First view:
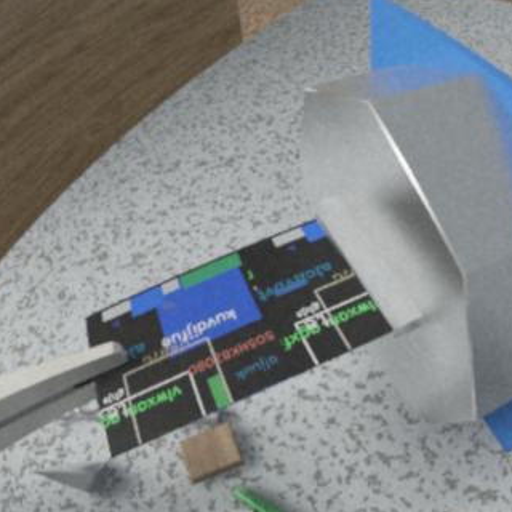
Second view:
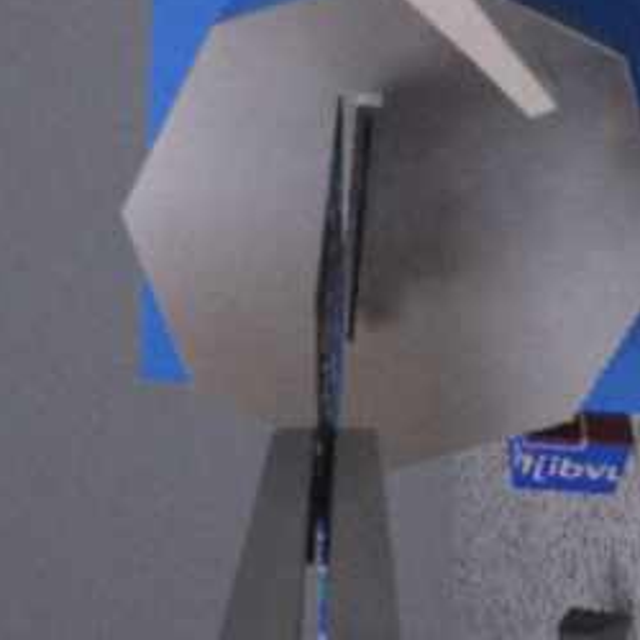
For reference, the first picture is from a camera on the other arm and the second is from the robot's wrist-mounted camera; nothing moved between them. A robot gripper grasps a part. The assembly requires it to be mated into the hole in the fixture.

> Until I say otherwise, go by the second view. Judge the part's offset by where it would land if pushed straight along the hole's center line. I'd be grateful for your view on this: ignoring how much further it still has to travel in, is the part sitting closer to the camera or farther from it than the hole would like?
closer

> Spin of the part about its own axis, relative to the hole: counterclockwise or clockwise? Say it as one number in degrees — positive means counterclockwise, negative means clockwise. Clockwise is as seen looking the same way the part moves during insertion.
+4.7

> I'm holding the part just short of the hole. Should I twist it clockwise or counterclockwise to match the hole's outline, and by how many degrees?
Clockwise, 4.7 degrees.
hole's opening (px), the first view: (348, 264)
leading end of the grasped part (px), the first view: (350, 268)
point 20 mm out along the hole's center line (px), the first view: (291, 288)
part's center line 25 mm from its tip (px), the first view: (275, 299)
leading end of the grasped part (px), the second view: (341, 213)
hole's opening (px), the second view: (359, 232)
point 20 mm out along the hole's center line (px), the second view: (358, 275)
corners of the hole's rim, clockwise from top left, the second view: (365, 118), (372, 118), (353, 339), (346, 339)
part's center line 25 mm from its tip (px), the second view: (337, 267)
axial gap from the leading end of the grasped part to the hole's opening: 2 mm
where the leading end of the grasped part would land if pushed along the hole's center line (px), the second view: (341, 210)
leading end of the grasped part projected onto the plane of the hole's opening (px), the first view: (355, 266)
